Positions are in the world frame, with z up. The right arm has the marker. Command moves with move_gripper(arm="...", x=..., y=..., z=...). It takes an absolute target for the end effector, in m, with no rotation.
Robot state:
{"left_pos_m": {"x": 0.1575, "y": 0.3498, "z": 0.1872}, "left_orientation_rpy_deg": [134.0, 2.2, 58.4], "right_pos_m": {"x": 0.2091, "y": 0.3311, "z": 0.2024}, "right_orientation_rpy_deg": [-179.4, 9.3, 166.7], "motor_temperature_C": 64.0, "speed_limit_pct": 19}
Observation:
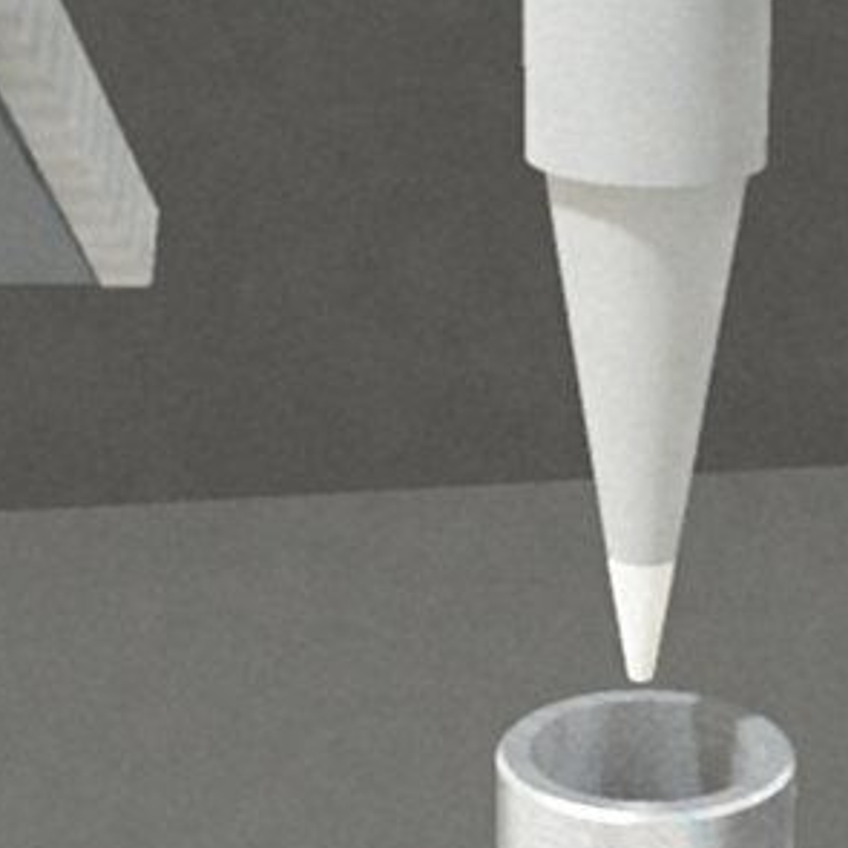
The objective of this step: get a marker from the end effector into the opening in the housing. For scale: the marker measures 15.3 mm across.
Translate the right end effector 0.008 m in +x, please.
move_gripper(arm="right", x=0.2171, y=0.3311, z=0.2024)
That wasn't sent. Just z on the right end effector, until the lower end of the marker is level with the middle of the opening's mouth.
move_gripper(arm="right", x=0.2091, y=0.3311, z=0.1977)
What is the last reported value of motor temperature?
64.0 C
